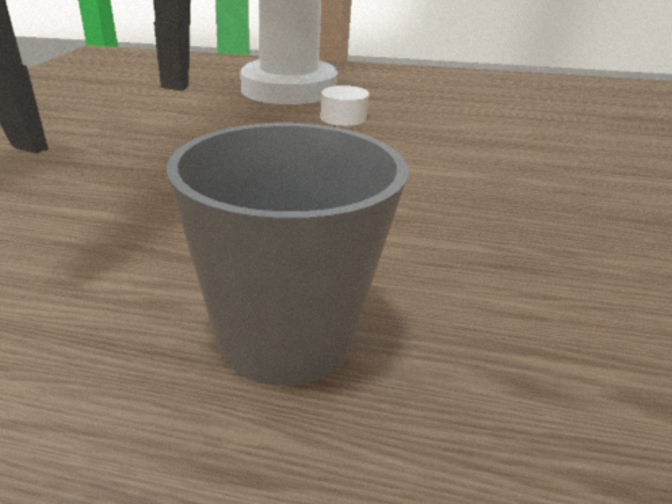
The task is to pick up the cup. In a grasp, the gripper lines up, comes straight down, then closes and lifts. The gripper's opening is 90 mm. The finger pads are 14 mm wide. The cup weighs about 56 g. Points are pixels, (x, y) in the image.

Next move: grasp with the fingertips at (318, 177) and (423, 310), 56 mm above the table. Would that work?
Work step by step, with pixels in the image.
Way in: a finger hits the cup at (326, 127).
Answer: No.
